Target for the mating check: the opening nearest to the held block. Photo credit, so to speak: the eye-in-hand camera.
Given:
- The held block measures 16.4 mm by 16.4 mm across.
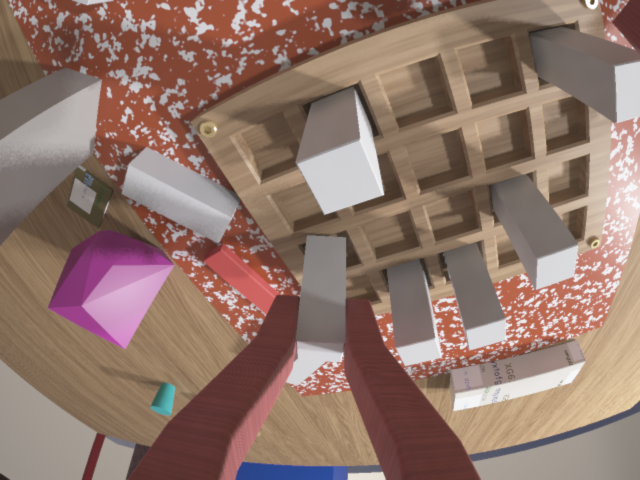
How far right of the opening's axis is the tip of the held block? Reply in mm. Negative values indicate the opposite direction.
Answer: -2.9

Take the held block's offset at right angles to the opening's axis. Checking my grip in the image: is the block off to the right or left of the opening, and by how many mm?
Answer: Left, 2.9 mm

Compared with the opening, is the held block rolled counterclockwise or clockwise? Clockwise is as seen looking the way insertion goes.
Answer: clockwise

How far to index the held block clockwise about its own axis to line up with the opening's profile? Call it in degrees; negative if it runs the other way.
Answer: -26

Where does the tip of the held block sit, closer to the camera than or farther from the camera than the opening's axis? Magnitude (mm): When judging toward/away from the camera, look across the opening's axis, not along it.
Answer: closer, 5.0 mm

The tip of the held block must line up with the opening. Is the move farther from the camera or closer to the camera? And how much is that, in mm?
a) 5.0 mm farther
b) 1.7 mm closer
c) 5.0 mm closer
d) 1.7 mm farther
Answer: a

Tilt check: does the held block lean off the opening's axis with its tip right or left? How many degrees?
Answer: left, 1 degree

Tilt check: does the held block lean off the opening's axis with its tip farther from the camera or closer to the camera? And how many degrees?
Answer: closer, 6 degrees

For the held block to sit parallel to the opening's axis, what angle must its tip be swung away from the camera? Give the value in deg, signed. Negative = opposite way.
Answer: 6
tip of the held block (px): (325, 248)
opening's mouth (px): (331, 256)
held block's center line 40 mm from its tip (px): (321, 329)
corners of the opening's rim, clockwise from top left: (300, 246), (344, 232), (361, 265), (320, 276)
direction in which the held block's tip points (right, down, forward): [0.05, -0.72, 0.69]
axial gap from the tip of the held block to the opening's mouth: 1.1 mm
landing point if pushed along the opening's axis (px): (325, 247)
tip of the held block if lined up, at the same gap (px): (331, 257)
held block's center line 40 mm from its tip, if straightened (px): (320, 323)
